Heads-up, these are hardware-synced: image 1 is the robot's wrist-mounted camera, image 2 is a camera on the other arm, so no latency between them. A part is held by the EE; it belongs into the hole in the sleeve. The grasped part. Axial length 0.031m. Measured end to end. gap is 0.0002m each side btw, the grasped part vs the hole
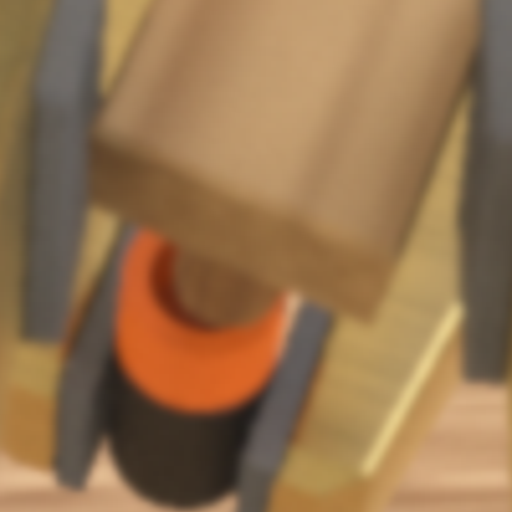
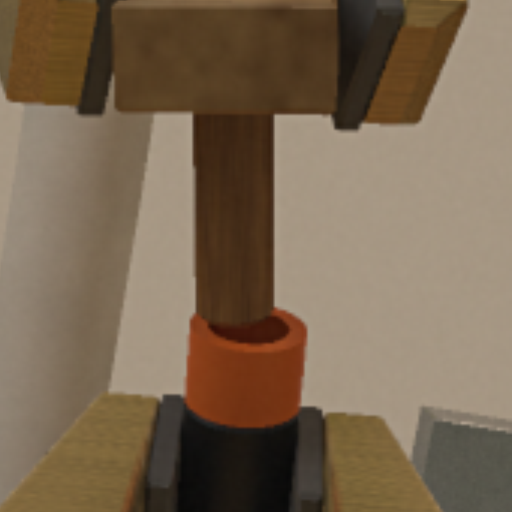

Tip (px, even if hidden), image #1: [227, 280]
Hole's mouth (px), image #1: [206, 278]
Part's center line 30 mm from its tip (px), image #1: [300, 63]
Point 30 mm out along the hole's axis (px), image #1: [244, 22]
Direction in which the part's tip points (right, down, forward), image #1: [-0.14, 0.59, 0.80]
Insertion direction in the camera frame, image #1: [-0.08, 0.66, 0.75]
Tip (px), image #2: [234, 316]
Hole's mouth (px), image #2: [248, 326]
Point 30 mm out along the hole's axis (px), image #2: [276, 9]
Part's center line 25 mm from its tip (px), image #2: [232, 48]
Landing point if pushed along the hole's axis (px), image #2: [233, 324]
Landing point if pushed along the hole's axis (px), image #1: [226, 286]
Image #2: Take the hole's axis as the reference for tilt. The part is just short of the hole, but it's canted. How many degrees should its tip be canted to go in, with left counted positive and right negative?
+5°
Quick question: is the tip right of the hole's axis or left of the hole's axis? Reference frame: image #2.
Left
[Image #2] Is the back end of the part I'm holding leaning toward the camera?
No.
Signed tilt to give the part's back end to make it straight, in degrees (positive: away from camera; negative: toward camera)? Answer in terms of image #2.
-4°
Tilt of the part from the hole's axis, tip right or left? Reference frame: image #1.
Left
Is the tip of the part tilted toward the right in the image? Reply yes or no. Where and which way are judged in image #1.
no
